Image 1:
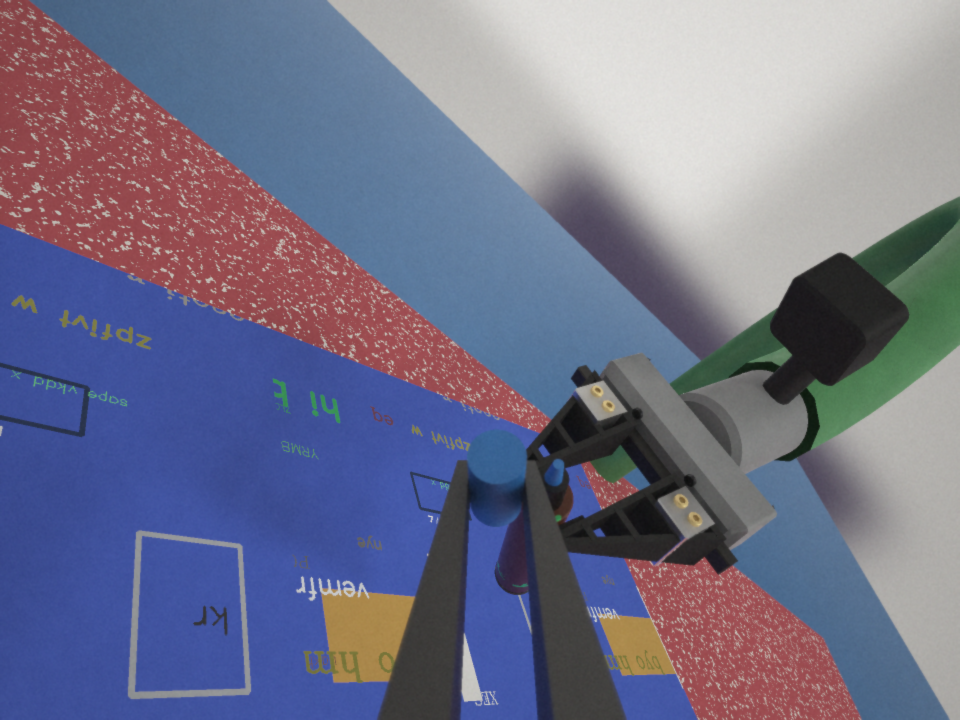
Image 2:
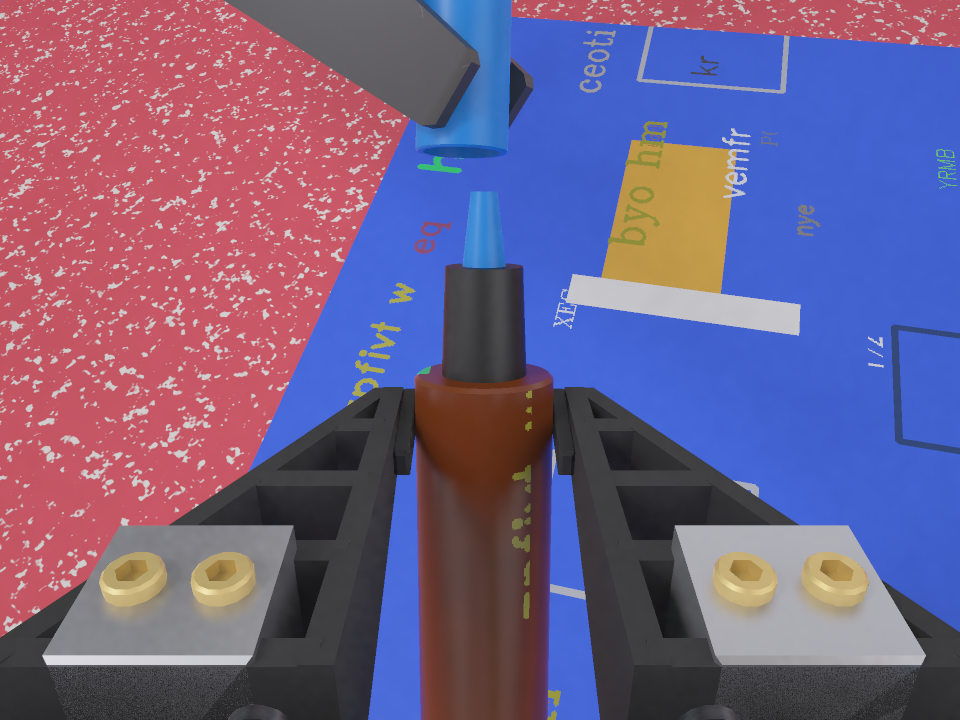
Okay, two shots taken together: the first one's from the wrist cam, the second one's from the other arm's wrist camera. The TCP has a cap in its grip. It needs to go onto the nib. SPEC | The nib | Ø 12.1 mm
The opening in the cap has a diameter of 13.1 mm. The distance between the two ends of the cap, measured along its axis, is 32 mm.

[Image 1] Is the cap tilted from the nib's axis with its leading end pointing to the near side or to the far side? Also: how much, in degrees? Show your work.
If it were straight, the cap would be seen about 24° from end-on
It's seen about 21° from end-on
Its back end leans 24 - 21 = 3° to the near side, so its leading end points to the far side
Answer: far side, 3°
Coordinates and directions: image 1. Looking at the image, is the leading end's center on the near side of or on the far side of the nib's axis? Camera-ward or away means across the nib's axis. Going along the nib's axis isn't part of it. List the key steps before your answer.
Image 1: leading end at (496, 502), nib at (558, 464)
Image 2: leading end at (461, 152), nib at (484, 191)
Let g be the gap along the axis, d the offset away from image 1's camera, and s the offset to the right in image 1
s ≈ -14.8 mm
In image 1 it looks -17.6 mm out along the axis: 0.47 g + 0.88 d + 0.06 s = -17.6
In image 2 it looks 6.4 mm out along the axis: 1.0 g = 6.4
Solving: g = 6.4 mm, d = -22.4 mm
Answer: near side
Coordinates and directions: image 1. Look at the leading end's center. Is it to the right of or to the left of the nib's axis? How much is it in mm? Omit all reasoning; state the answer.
left, 14.8 mm
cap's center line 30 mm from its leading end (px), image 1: (496, 459)
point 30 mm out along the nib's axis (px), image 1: (576, 417)
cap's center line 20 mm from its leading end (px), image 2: (464, 28)
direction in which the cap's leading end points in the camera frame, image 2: [-0.02, 0.99, 0.11]
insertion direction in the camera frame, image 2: [0.00, 0.98, 0.20]
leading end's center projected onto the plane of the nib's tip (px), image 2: (461, 191)
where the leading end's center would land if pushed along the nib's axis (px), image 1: (494, 510)
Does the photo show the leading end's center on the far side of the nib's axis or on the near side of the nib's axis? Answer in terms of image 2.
far side
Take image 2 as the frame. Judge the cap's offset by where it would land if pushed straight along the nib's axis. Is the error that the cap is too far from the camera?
Yes
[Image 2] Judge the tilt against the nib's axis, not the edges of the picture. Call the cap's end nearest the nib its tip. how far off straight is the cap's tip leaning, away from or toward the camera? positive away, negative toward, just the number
-5°
